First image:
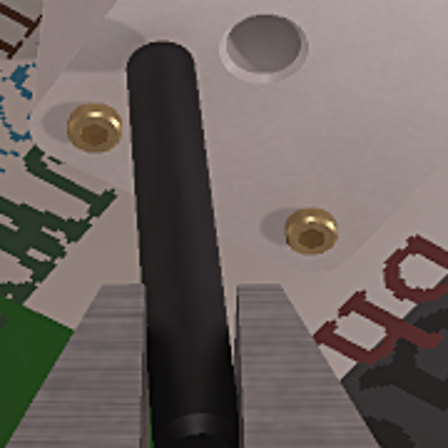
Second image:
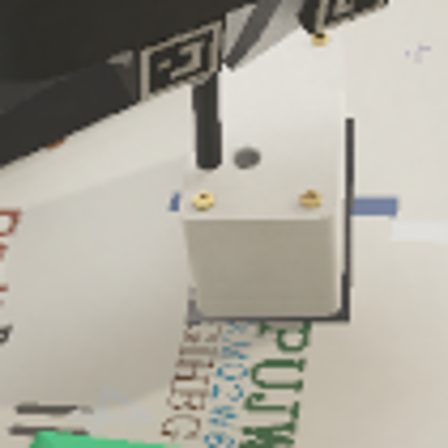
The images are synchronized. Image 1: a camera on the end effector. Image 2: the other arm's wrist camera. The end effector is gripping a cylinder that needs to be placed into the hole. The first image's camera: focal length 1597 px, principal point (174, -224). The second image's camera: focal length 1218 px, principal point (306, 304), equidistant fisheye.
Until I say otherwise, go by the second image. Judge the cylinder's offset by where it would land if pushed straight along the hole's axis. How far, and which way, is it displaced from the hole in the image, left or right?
8 mm left

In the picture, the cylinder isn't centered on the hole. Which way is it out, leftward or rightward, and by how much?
Leftward, 8 mm

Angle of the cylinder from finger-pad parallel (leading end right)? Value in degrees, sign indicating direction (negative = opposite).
-4.4

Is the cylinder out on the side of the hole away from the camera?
No

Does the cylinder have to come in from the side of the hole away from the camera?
No
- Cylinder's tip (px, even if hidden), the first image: (160, 61)
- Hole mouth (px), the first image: (263, 49)
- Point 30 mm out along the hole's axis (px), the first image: (282, 320)
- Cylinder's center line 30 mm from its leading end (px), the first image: (188, 345)
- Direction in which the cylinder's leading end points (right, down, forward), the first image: [-0.07, -0.51, 0.86]
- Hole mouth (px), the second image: (245, 157)
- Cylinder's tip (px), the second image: (209, 165)
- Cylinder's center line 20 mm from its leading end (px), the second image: (206, 94)
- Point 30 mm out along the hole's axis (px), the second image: (232, 52)
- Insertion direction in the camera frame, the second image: [0.06, 0.67, 0.74]
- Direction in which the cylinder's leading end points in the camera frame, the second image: [-0.02, 0.68, 0.73]
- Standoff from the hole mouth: 2 mm
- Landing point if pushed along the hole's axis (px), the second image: (210, 171)
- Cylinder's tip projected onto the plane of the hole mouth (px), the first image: (160, 46)
